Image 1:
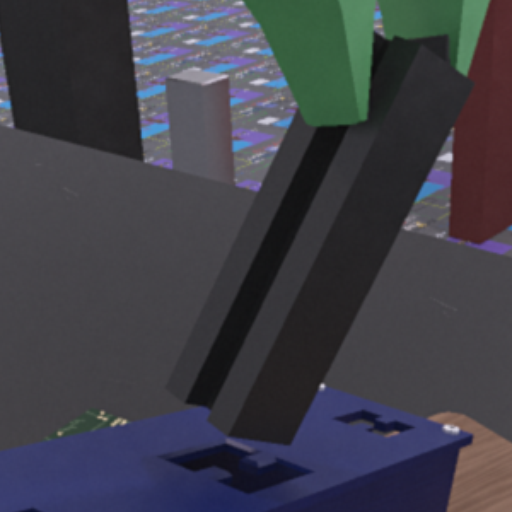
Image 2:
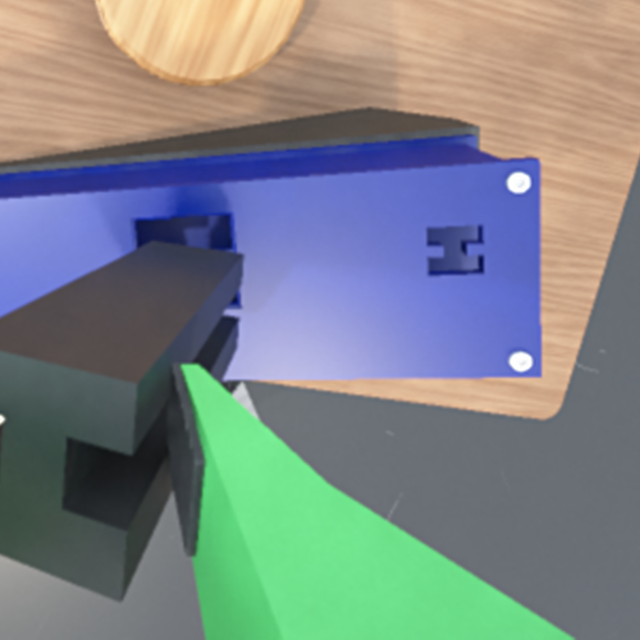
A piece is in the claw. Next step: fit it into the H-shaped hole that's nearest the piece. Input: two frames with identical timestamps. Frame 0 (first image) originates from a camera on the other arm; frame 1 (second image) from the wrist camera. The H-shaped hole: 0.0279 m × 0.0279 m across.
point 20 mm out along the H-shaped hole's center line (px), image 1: (248, 390)
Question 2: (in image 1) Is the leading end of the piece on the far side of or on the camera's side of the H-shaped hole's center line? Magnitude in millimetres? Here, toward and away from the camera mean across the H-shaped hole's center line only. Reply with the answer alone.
1 mm to the far side
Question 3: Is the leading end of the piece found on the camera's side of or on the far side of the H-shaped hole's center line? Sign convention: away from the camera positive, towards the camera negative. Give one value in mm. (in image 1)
1
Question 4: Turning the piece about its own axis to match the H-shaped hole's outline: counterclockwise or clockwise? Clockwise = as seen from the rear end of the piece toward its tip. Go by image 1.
counterclockwise
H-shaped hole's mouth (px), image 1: (236, 464)
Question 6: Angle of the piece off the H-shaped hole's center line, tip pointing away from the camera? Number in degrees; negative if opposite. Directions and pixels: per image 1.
-2.3
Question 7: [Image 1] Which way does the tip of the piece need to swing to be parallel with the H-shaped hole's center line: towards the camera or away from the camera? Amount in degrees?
2.3° away
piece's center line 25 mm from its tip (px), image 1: (270, 331)
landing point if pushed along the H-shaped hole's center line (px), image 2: (193, 275)
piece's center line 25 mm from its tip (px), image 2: (172, 314)
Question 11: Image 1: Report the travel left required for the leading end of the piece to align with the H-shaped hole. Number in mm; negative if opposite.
-4
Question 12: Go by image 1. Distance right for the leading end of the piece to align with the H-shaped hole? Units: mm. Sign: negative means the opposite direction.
4
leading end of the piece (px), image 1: (227, 417)
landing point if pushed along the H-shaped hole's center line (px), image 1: (221, 460)
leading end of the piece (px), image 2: (193, 292)
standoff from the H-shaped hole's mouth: 12 mm
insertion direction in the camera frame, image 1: [-0.14, 0.95, 0.27]
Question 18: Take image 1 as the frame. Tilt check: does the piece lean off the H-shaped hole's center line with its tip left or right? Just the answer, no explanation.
left
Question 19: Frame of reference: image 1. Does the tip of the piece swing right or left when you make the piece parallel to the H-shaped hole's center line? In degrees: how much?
16.9° right
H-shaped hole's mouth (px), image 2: (185, 263)
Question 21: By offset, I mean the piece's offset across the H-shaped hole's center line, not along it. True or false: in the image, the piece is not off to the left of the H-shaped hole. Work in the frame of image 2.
True
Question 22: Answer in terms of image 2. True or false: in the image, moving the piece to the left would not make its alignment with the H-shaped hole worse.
True
